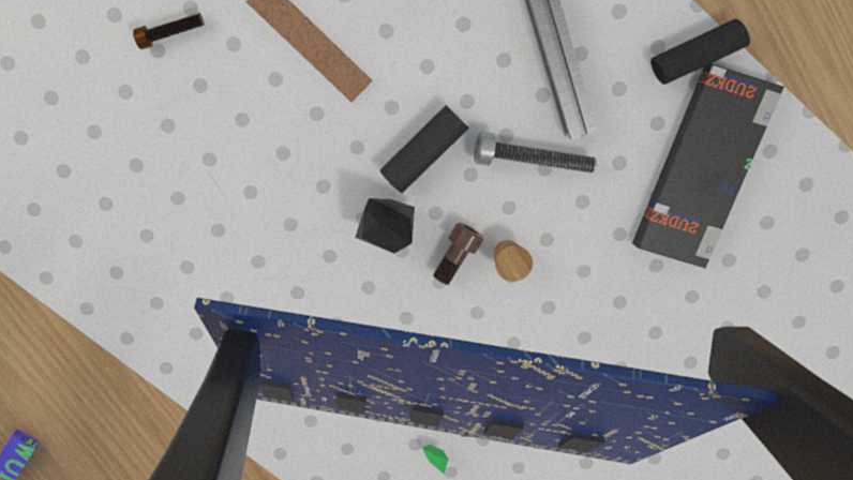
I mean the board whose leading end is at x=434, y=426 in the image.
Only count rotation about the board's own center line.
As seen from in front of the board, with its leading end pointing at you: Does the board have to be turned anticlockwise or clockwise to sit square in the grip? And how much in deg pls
9.7° clockwise
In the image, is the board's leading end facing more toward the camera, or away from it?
away
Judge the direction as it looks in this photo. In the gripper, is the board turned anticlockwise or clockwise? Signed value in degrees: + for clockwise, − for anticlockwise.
9.7
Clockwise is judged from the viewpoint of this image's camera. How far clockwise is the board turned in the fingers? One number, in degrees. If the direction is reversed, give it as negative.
9.7
